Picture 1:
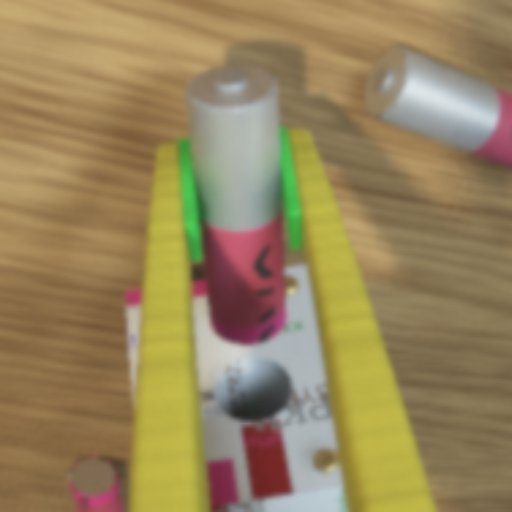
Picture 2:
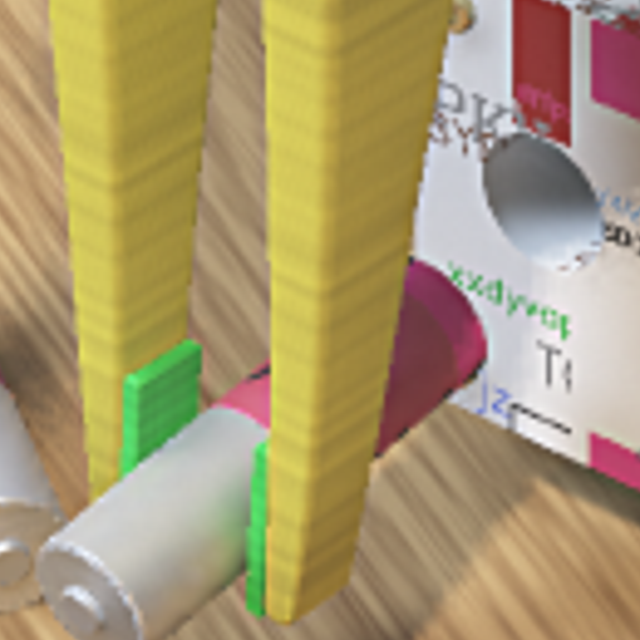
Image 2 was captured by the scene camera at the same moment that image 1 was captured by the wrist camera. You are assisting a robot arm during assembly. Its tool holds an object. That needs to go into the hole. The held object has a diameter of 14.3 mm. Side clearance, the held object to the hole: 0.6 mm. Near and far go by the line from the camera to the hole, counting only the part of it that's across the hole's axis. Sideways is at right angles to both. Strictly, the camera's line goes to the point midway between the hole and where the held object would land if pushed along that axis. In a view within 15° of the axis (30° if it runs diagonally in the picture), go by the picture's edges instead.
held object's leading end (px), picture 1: (248, 319)
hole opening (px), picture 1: (253, 389)
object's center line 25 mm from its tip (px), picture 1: (240, 213)
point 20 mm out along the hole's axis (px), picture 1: (245, 328)
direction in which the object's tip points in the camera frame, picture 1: [0.05, 0.86, 0.50]
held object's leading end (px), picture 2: (434, 314)
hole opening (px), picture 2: (542, 202)
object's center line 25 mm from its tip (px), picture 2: (265, 457)
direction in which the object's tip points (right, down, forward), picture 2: [0.64, -0.50, 0.58]
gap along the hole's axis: 16 mm
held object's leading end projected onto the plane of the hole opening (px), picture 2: (535, 241)
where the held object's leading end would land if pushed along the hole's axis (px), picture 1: (253, 367)

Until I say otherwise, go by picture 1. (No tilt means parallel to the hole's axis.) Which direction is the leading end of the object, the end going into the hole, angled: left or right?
left

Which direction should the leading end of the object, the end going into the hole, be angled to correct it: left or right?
right

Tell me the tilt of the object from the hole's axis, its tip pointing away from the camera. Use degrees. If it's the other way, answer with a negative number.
-8

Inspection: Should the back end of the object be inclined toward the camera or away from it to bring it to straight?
The back end should be inclined 8° toward the camera.

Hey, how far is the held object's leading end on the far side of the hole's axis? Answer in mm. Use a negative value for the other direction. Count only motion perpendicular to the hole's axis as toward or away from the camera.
5

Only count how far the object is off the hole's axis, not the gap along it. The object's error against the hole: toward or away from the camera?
Away

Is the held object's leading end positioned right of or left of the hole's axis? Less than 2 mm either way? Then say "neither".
neither

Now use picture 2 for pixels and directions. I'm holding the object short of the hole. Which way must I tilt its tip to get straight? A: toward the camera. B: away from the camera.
B

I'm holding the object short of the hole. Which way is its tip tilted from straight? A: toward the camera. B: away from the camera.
A
